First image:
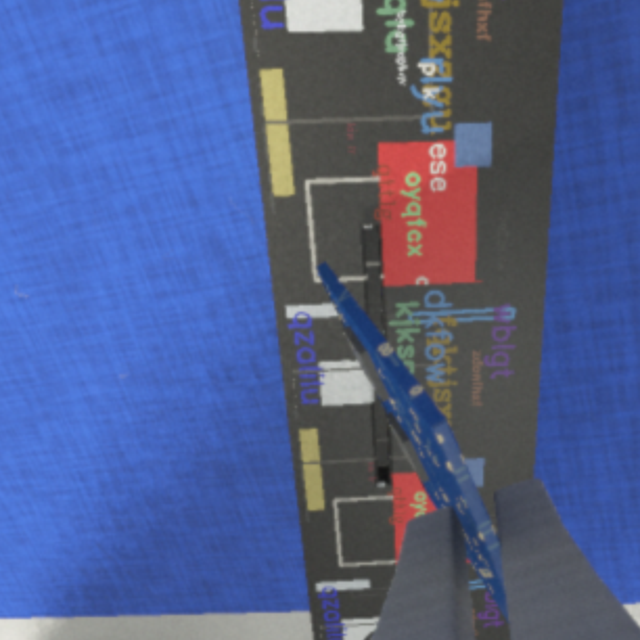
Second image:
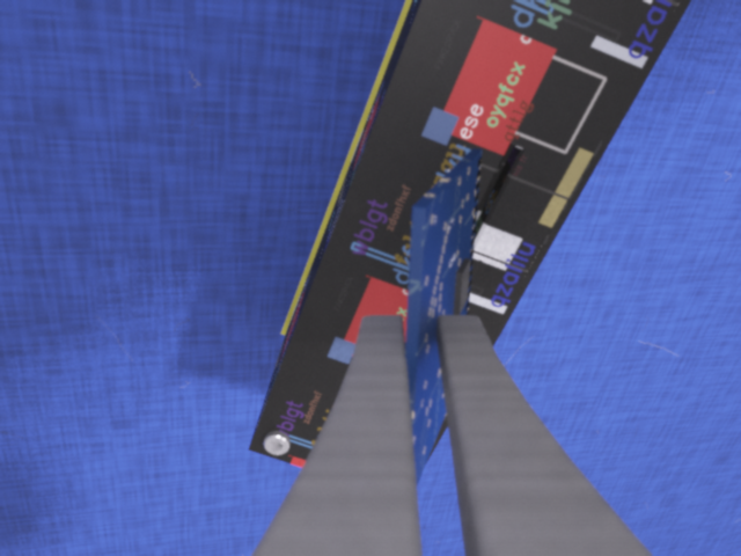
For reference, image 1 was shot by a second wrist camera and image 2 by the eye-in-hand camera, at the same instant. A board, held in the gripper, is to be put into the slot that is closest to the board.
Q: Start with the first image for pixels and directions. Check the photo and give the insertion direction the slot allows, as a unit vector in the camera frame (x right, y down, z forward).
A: [-0.07, -0.51, 0.85]

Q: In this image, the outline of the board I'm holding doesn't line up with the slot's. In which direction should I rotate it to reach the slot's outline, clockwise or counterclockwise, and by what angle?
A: Clockwise, 20.6°.

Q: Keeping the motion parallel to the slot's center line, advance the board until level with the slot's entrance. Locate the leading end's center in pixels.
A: (378, 368)

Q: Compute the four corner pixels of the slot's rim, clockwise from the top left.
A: (364, 228), (378, 227), (390, 485), (378, 485)

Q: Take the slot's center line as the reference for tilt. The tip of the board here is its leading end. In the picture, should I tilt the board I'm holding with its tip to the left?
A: No

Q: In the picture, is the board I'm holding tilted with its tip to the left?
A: Yes

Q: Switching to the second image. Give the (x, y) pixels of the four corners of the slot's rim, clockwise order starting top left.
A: (511, 145), (521, 149), (427, 335), (418, 332)

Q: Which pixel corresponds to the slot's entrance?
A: (466, 248)

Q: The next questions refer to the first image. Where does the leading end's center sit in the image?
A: (380, 388)

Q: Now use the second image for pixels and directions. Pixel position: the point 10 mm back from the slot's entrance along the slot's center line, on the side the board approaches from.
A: (469, 273)

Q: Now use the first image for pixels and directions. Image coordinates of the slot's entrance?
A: (378, 368)

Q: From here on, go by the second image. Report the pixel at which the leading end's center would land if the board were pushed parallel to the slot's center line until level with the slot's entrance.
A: (465, 248)

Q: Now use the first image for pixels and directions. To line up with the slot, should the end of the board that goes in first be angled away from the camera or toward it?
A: away

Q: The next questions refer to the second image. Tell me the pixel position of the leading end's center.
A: (468, 264)

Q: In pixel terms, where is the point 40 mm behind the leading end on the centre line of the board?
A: (413, 363)

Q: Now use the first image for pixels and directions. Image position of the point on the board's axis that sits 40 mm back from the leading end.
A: (497, 561)

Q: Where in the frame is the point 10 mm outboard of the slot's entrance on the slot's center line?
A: (380, 398)
